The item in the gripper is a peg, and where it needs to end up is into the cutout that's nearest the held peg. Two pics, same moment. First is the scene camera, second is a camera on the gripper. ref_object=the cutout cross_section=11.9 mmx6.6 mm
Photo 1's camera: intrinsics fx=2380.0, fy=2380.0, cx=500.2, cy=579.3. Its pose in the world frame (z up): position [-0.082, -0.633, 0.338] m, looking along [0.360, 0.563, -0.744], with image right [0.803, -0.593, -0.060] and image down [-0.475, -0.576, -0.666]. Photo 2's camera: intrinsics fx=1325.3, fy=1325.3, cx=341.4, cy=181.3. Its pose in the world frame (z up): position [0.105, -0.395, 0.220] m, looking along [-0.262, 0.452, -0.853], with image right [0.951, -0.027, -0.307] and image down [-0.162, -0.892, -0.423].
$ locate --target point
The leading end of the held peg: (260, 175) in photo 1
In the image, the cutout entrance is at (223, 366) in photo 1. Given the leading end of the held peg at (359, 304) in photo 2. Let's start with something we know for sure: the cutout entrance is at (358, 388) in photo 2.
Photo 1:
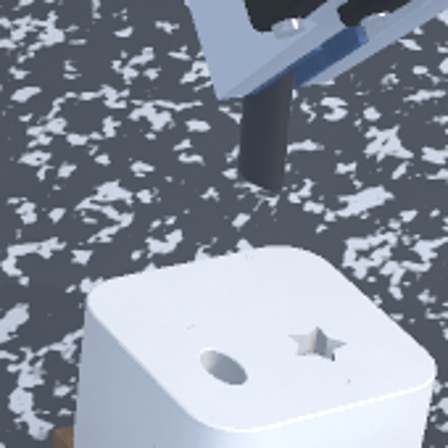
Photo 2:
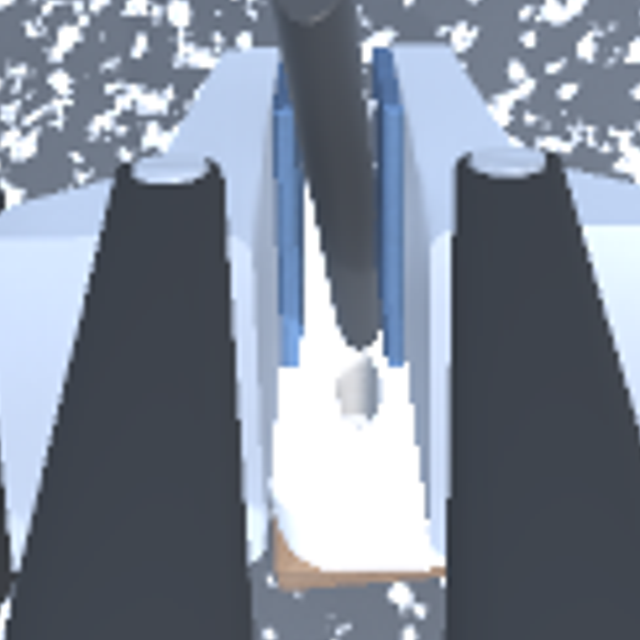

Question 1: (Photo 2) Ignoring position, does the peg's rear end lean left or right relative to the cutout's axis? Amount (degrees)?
left, 3 degrees

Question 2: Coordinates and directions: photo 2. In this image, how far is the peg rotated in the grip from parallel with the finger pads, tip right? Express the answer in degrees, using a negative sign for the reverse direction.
3

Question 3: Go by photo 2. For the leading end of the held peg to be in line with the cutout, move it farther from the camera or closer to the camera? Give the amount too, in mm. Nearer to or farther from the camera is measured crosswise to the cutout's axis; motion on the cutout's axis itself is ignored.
farther, 3.5 mm

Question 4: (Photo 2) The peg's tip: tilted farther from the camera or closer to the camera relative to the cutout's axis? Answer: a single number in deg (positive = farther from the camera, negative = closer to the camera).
0

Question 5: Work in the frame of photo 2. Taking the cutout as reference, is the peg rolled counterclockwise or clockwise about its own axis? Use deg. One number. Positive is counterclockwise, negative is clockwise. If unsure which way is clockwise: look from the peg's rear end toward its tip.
0
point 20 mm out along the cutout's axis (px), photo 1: (235, 272)
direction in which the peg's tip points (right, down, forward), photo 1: [-0.13, 0.76, 0.63]
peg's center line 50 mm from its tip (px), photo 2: (325, 77)
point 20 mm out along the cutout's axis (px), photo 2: (358, 340)
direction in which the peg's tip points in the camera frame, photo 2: [0.07, 0.45, 0.89]
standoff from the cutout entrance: 41.5 mm
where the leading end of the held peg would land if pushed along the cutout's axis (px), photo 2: (358, 411)
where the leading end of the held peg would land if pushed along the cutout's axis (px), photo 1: (232, 376)
